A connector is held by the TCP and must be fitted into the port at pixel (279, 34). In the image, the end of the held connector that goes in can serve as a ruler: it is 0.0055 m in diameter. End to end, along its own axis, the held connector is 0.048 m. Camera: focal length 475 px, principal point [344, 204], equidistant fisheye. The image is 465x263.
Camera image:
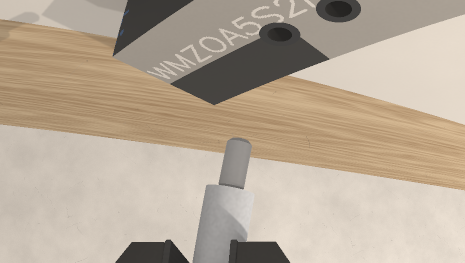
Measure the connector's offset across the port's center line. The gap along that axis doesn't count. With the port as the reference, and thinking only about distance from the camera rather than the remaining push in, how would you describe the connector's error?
Closer to the camera than the target
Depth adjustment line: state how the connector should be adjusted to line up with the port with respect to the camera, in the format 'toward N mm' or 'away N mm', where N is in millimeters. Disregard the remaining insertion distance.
away 2 mm
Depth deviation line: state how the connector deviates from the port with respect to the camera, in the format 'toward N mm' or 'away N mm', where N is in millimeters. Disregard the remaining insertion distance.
toward 2 mm
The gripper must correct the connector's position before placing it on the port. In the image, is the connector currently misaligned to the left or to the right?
To the left
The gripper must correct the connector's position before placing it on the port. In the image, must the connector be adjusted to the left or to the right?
To the right
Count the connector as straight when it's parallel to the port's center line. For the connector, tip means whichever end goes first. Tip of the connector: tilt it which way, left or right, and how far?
7° to the left
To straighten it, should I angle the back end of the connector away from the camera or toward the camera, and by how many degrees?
Toward the camera, 8 degrees
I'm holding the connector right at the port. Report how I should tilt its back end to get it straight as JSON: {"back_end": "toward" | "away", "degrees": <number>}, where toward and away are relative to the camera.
{"back_end": "toward", "degrees": 8}
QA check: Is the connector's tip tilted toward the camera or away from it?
The tip is tilted 8° toward the camera.
